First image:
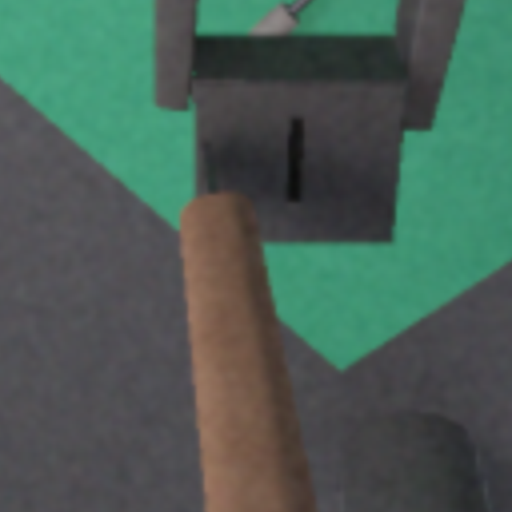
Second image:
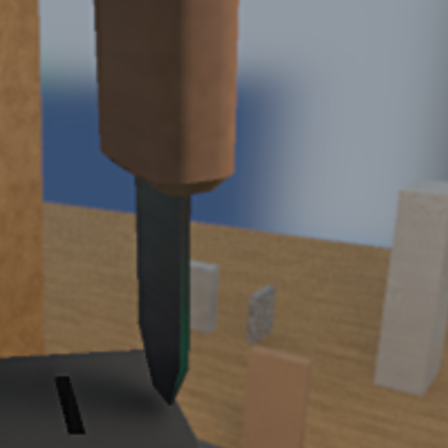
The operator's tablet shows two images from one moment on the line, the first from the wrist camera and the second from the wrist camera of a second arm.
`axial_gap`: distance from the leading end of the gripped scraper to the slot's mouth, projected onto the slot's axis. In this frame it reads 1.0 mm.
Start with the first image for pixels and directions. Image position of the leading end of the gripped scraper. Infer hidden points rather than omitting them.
[209, 159]
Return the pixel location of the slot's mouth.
[295, 160]
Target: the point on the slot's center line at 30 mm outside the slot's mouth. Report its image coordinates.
[307, 257]
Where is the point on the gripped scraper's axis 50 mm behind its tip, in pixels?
[236, 339]
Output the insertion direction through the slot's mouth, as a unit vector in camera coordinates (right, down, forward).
[0.01, -0.54, 0.84]
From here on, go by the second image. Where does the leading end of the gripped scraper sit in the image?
[162, 394]
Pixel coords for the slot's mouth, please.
[68, 403]
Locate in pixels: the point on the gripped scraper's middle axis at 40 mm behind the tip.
[160, 109]
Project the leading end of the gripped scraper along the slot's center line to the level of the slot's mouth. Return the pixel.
[162, 400]
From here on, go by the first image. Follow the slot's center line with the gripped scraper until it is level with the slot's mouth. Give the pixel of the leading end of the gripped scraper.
[209, 156]
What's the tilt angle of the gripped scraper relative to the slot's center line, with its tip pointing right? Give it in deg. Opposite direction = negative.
-4.0
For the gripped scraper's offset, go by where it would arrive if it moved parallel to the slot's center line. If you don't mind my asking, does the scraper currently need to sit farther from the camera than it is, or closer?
farther
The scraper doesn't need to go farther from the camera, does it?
Yes, it does.
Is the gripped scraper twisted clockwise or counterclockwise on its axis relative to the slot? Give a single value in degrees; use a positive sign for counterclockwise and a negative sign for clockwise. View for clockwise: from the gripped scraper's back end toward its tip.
8.3
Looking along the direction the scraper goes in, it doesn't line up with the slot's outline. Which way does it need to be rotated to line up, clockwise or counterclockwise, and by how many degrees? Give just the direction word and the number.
clockwise 8.3
